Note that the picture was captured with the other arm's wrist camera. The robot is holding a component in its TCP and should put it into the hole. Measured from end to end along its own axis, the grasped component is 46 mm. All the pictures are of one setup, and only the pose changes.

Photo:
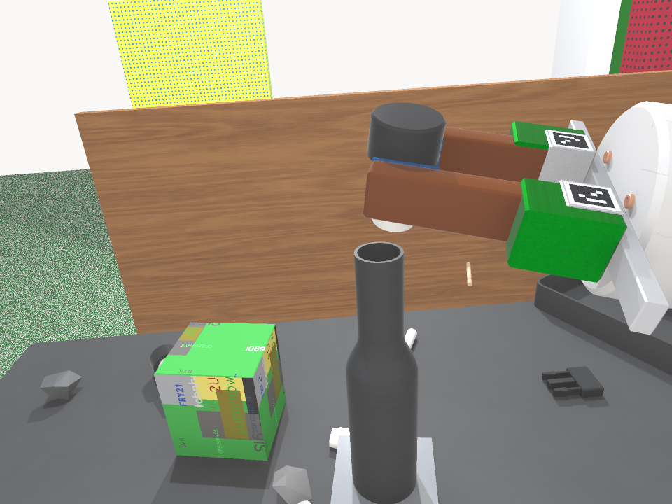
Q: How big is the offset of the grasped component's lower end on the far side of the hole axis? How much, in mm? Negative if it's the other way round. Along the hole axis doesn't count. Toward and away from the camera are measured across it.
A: -11.5
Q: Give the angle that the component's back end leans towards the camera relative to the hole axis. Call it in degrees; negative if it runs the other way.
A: 12
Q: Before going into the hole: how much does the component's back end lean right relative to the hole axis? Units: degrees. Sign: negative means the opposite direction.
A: 7
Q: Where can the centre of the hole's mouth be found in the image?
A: [378, 251]
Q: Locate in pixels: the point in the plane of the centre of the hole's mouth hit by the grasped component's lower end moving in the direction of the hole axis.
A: [393, 262]
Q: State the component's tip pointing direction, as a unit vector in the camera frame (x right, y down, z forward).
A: [-0.05, 0.79, 0.61]

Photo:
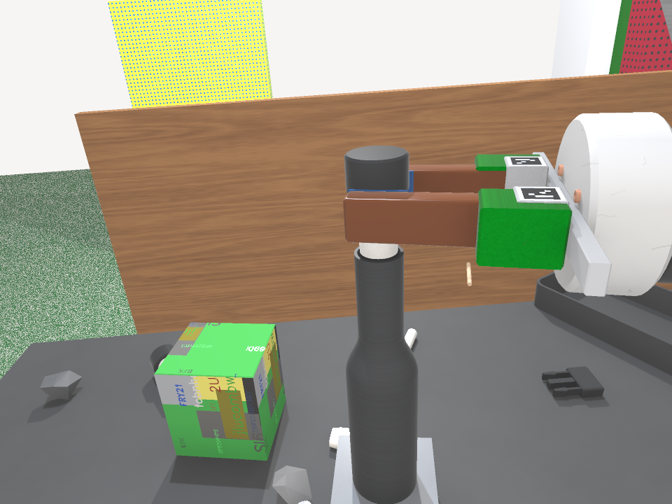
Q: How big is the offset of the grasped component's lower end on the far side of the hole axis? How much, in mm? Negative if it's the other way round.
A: 0.0
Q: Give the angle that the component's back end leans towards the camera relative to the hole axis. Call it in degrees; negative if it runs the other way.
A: 0
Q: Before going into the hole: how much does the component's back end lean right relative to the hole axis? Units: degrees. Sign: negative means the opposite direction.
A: 0
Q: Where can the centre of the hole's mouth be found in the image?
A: [378, 251]
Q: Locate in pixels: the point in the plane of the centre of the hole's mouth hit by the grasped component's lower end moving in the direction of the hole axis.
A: [378, 251]
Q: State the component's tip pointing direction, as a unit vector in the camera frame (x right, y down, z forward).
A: [0.06, 0.90, 0.43]

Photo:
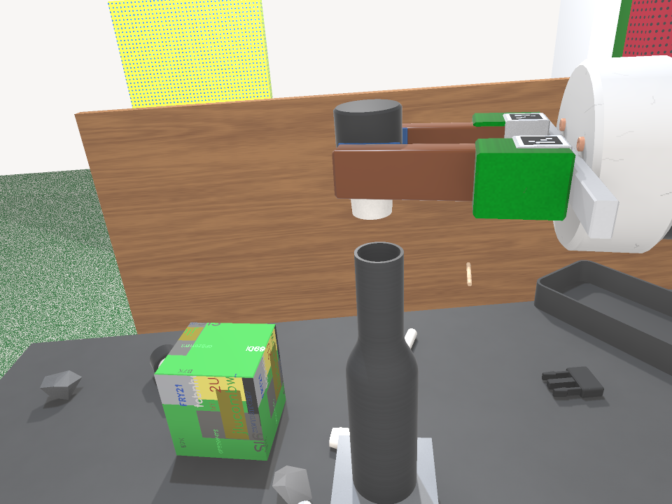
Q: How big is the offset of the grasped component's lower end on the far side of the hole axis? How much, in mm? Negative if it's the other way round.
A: -1.4
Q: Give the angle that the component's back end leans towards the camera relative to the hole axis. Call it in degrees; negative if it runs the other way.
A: 2
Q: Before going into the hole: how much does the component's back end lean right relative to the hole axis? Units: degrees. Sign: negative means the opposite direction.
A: -1
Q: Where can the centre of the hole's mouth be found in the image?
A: [378, 251]
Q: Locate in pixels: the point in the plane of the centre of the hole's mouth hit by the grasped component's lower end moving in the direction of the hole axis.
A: [373, 253]
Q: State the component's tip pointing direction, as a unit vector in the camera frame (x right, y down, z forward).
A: [0.08, 0.88, 0.46]

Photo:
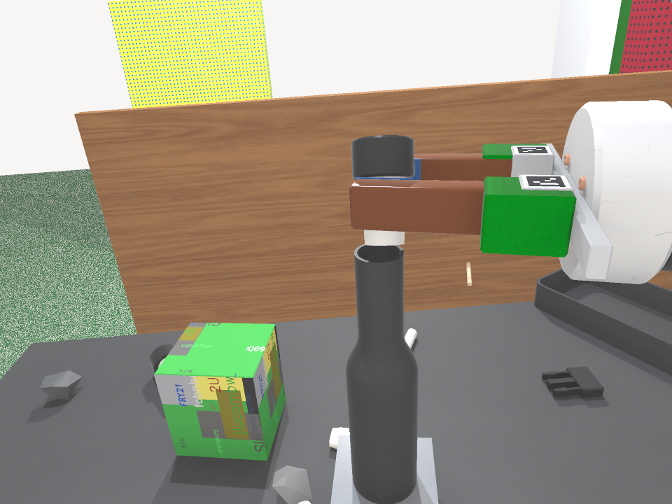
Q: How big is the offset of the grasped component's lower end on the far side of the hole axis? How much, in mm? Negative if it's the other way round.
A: -5.6
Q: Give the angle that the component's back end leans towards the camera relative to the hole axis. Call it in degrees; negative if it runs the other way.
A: -21
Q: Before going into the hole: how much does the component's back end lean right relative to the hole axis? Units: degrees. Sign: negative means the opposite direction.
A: 0
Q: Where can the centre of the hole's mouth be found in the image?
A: [378, 251]
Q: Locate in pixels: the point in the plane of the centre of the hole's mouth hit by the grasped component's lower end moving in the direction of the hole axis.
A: [384, 257]
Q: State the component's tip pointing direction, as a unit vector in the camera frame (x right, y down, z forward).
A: [0.03, 1.00, 0.08]

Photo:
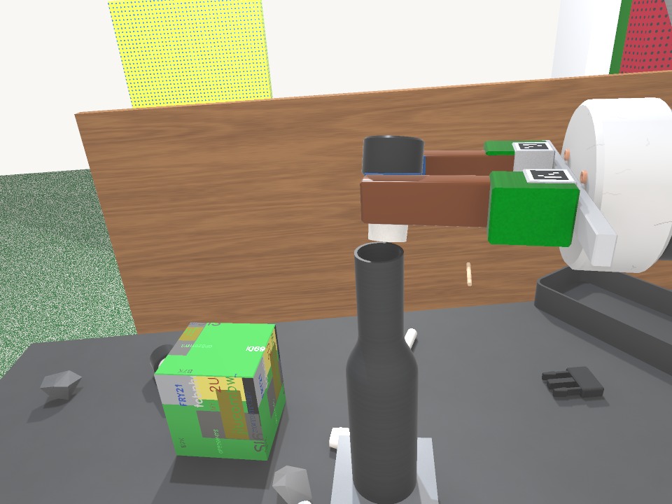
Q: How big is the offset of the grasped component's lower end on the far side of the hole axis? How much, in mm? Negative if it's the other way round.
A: 2.8
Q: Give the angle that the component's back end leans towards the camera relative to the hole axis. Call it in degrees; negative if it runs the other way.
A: -18
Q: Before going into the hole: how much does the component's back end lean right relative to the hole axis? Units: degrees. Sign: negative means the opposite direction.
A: 5
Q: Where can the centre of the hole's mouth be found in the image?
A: [378, 251]
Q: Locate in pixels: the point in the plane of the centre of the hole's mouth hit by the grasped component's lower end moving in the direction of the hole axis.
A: [387, 249]
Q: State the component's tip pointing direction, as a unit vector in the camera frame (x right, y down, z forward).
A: [-0.05, 0.99, 0.13]

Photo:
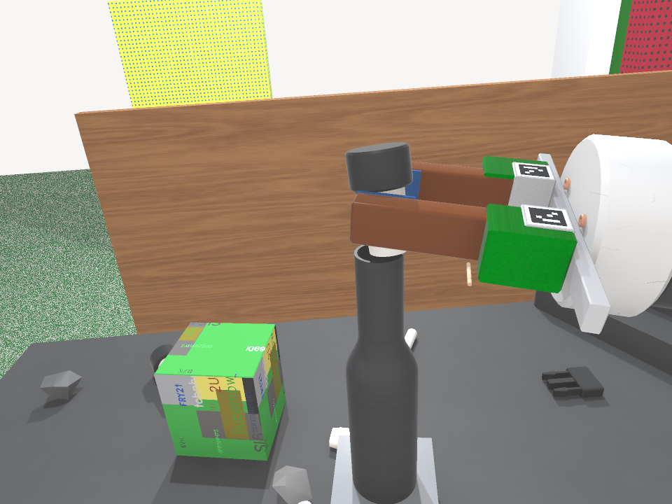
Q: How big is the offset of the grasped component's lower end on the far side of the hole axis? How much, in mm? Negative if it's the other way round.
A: -5.4
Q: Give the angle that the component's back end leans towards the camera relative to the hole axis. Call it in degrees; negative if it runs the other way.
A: -8
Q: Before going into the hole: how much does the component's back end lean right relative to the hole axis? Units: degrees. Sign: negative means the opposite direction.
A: -6
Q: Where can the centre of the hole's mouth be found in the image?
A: [378, 251]
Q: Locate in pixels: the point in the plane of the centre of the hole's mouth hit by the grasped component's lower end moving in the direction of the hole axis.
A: [389, 256]
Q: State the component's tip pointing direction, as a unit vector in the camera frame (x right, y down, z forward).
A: [0.15, 0.94, 0.29]

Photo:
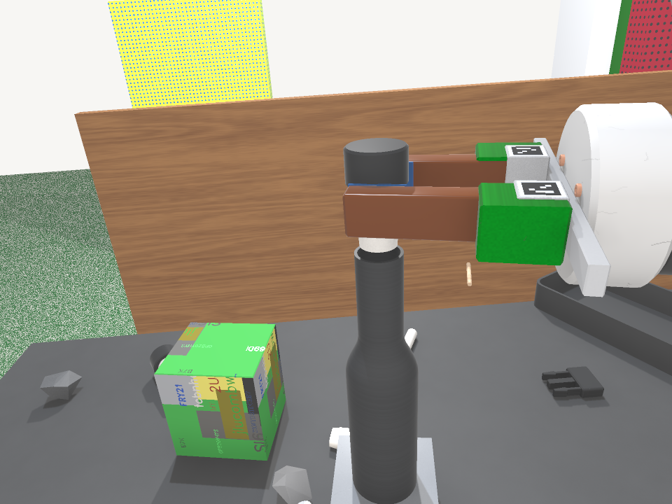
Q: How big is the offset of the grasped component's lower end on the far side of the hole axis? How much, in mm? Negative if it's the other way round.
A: 0.0
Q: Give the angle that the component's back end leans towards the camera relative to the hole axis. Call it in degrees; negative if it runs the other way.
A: 0
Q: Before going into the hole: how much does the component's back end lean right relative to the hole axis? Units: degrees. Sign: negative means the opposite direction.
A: 0
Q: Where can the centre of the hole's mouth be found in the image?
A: [378, 251]
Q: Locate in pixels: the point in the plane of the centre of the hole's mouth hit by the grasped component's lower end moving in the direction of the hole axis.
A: [378, 251]
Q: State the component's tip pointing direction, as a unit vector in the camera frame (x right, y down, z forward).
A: [0.06, 0.90, 0.43]
